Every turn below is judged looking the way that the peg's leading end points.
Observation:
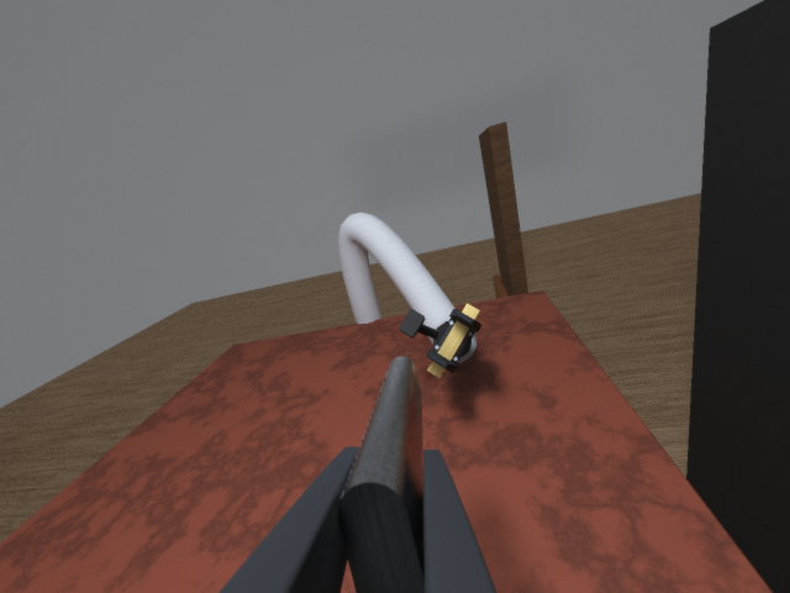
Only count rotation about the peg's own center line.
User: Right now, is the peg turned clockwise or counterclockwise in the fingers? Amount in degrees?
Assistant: Counterclockwise, 13.7°

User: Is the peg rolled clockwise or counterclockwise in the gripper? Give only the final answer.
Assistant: Counterclockwise
